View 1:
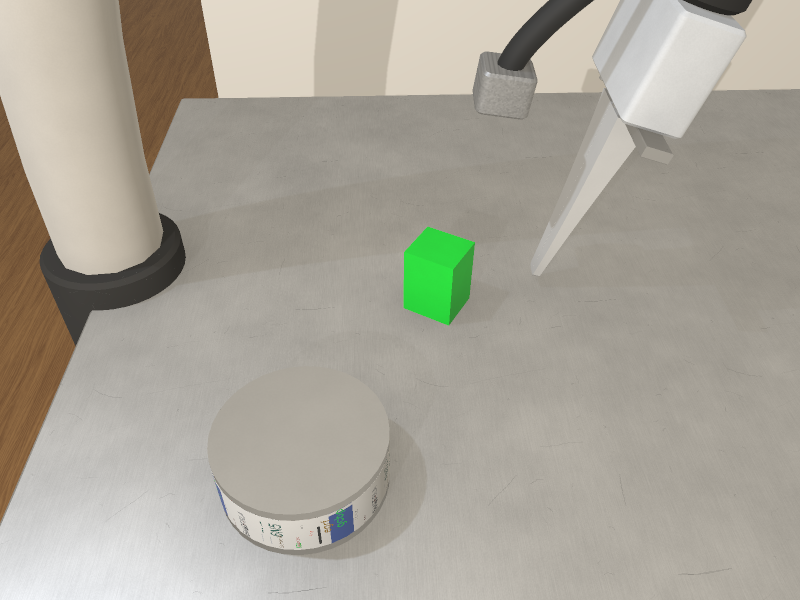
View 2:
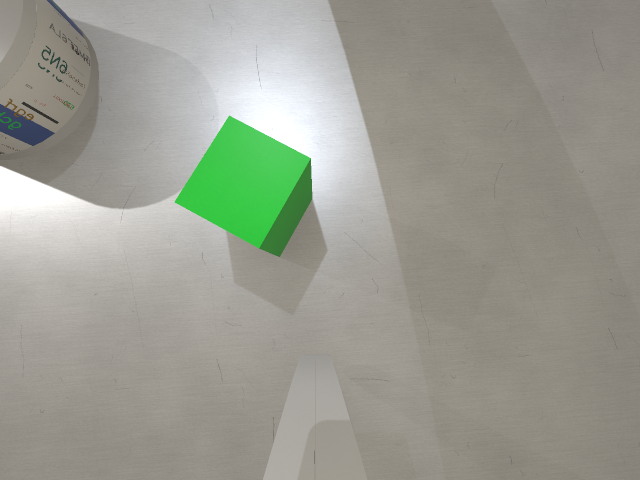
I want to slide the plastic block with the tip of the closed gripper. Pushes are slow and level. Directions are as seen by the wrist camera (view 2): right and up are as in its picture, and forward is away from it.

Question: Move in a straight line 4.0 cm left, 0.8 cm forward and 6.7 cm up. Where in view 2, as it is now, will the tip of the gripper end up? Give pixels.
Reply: (226, 201)

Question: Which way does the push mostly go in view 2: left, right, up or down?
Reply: up

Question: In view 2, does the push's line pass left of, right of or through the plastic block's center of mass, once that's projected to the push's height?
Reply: Left of it

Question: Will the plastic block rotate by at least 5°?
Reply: Yes
